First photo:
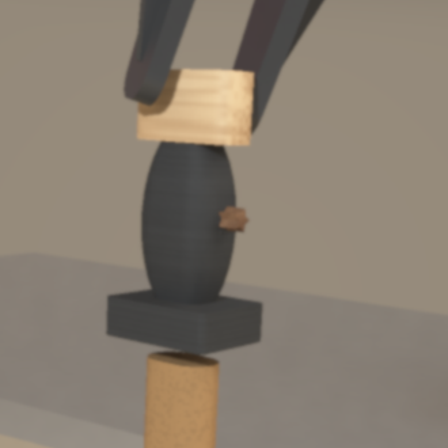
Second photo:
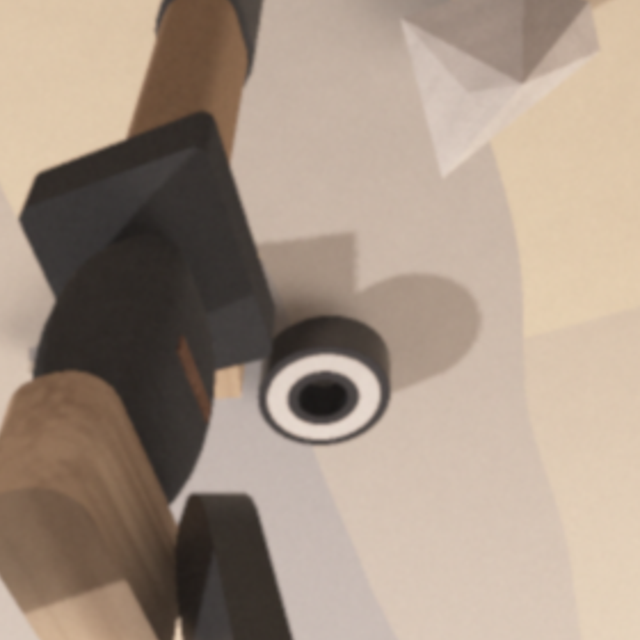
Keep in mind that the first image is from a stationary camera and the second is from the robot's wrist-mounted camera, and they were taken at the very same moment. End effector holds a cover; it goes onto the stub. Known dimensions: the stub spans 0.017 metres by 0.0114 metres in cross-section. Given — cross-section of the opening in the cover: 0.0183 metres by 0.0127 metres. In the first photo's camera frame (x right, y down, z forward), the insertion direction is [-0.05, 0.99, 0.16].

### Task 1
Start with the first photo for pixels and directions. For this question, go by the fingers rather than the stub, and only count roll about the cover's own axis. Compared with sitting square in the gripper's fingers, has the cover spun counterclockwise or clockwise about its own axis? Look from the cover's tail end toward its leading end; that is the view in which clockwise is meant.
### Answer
counterclockwise
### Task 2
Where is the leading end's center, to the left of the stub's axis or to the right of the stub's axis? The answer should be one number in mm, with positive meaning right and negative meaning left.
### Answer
-0.1
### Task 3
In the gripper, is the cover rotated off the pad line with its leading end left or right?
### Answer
right
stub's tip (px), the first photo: (183, 358)
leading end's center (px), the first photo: (183, 338)
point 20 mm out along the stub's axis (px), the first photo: (186, 268)
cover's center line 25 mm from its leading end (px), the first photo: (188, 223)
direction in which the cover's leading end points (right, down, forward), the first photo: [-0.05, 0.99, 0.16]
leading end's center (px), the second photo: (156, 245)
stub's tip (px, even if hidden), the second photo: (162, 225)
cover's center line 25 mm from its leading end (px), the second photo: (127, 373)
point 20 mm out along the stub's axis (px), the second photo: (140, 319)
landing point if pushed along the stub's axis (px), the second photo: (161, 225)
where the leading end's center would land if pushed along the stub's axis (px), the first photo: (182, 359)
